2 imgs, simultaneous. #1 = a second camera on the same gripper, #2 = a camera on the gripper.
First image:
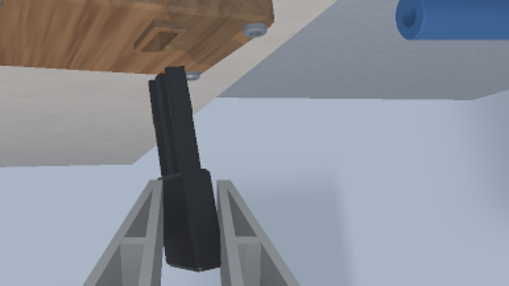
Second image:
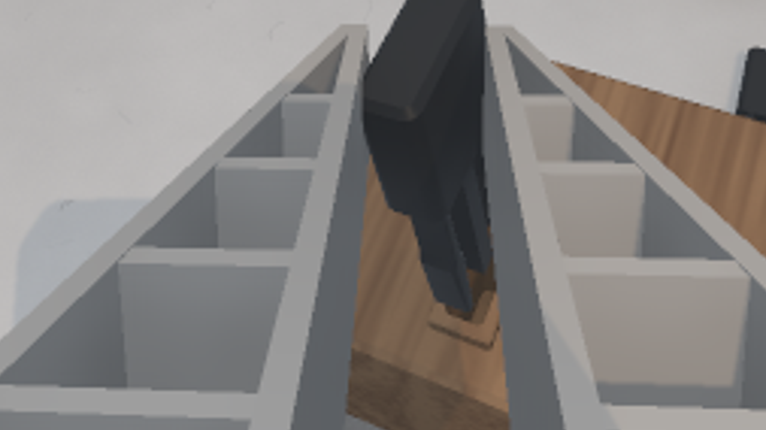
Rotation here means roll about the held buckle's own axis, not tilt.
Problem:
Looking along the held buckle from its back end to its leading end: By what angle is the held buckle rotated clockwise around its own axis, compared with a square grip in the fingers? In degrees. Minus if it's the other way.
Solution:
+24

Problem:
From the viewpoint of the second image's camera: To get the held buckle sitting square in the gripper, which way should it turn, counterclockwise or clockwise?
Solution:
counterclockwise

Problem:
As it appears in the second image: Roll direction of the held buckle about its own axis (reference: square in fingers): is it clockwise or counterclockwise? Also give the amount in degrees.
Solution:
24° clockwise
